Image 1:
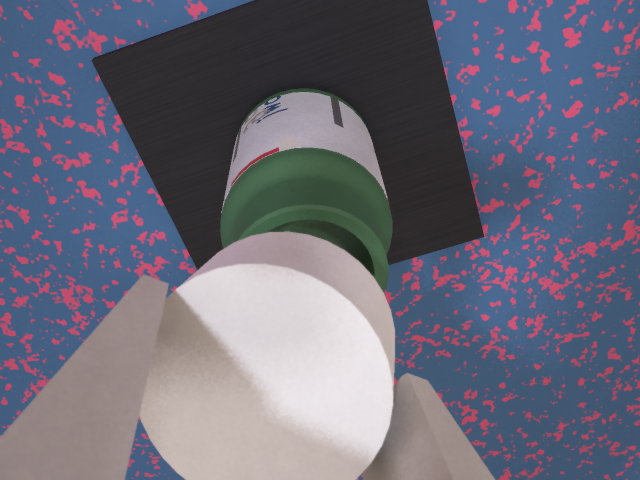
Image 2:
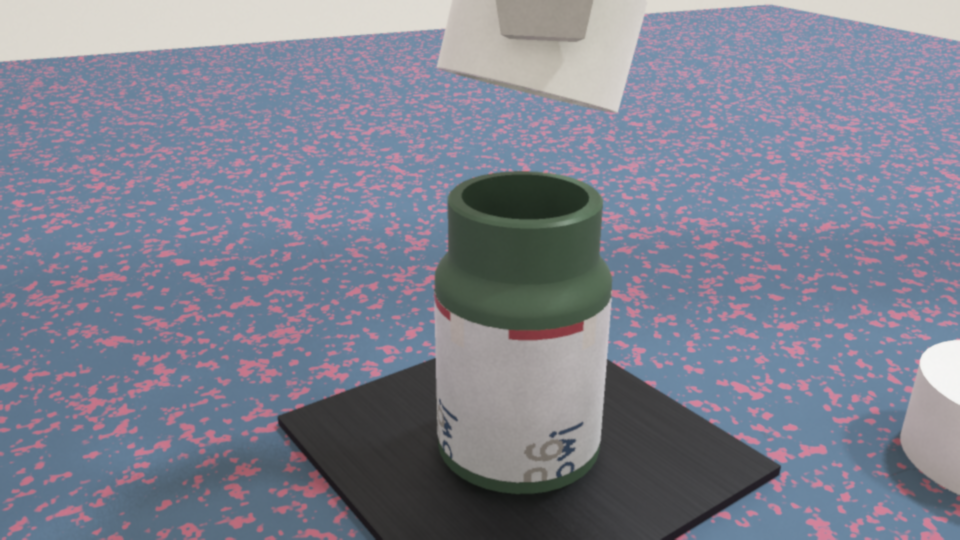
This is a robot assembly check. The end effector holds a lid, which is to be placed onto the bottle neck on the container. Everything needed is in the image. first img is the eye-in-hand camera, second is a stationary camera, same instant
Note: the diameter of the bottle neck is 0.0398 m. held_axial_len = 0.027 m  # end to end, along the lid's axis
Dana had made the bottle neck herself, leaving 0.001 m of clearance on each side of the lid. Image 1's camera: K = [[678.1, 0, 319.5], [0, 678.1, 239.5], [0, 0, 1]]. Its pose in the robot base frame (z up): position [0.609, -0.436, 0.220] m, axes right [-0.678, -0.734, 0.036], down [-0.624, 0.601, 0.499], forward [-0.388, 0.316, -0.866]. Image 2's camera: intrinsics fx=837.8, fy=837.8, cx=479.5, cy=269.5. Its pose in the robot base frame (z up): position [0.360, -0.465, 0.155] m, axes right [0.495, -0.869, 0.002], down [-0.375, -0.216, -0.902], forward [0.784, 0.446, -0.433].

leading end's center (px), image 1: (286, 337)
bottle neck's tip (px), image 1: (308, 277)
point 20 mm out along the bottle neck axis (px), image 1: (310, 327)
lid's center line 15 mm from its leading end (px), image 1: (272, 365)
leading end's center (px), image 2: (526, 91)
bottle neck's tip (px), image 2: (525, 195)
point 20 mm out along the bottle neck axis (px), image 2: (527, 118)
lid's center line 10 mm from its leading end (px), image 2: (536, 50)
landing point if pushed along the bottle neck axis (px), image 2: (524, 187)
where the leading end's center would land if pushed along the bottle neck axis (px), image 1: (286, 272)
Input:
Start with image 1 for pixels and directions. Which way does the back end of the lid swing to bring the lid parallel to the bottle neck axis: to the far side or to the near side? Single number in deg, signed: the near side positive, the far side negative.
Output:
-17
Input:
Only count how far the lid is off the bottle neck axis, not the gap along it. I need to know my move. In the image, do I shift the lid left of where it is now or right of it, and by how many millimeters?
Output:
Right of it, 5.3 mm
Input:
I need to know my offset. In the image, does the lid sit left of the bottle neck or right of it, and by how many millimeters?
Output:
Left of it, 5.3 mm
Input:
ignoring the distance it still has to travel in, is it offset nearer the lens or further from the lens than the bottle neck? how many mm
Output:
nearer the lens, 1.7 mm
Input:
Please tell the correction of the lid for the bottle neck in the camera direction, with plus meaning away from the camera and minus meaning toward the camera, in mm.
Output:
+1.7 mm
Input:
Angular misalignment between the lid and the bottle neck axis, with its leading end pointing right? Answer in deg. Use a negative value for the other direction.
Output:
9
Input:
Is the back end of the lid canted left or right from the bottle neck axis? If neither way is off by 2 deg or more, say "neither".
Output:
left
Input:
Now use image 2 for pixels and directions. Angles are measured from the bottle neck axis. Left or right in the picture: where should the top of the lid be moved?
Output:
Left
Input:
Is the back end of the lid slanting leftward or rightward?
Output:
It slants rightward.
